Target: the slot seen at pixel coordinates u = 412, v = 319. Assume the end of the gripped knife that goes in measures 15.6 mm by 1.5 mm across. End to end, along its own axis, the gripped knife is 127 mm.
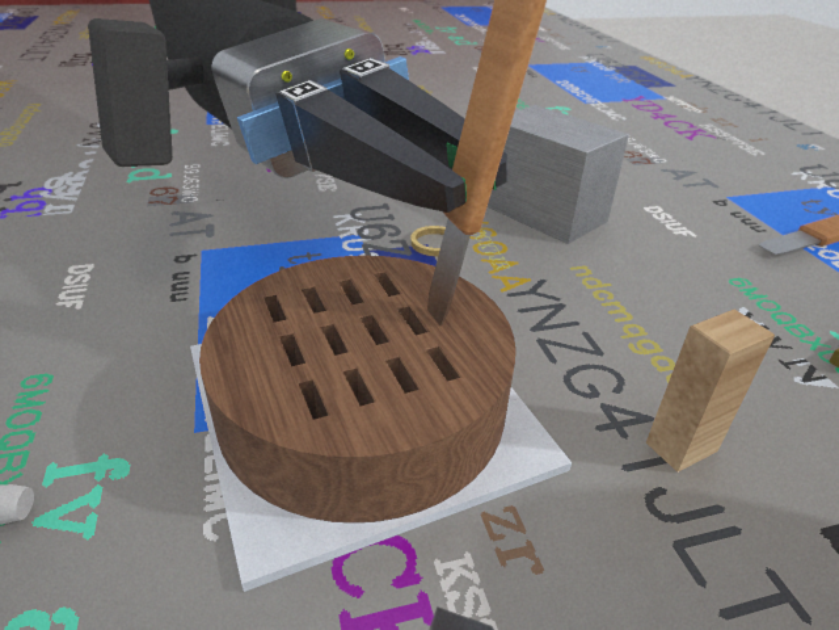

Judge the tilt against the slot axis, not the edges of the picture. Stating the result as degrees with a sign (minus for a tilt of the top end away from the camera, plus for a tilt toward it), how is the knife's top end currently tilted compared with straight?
-5.1°
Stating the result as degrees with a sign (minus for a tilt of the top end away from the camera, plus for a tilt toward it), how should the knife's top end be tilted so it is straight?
+5.1°
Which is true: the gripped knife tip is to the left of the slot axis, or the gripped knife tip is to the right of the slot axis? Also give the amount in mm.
9 mm right
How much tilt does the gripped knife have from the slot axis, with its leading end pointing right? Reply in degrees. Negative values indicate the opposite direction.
-10.2
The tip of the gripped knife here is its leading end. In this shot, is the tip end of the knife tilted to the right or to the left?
It's tilted to the left.
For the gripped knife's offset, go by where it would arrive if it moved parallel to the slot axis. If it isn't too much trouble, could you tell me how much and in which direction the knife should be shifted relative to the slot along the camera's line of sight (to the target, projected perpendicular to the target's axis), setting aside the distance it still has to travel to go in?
1 mm toward the camera
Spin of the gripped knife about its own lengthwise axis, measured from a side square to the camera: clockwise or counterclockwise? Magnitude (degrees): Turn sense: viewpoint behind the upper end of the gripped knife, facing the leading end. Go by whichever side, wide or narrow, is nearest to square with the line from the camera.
34.8° counterclockwise
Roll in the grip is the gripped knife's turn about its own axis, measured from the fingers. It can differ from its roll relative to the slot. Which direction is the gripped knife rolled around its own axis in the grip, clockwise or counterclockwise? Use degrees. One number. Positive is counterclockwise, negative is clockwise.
-11.3
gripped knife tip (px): [434, 318]
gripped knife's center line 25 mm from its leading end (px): [448, 266]
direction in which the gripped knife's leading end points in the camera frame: [-0.21, 0.83, 0.52]
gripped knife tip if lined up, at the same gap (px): [412, 319]
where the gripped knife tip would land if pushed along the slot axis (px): [434, 318]
